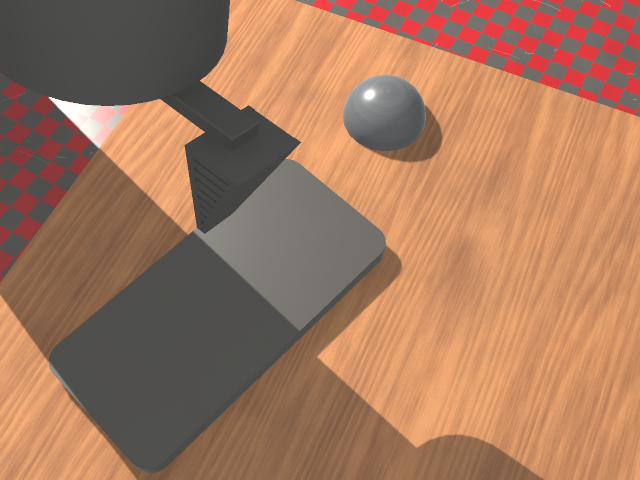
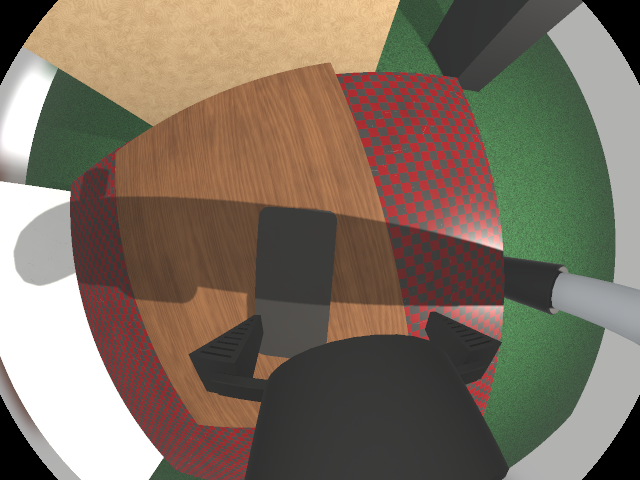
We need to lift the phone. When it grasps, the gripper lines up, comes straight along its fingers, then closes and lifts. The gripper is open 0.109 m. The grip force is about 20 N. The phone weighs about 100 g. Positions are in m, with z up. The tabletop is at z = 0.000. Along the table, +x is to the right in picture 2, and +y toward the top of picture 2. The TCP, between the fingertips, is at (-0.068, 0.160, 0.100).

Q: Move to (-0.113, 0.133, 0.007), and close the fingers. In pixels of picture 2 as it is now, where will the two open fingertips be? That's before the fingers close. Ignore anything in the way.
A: (245, 310) and (346, 313)

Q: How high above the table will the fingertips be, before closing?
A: 0.007 m

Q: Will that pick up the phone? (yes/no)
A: yes
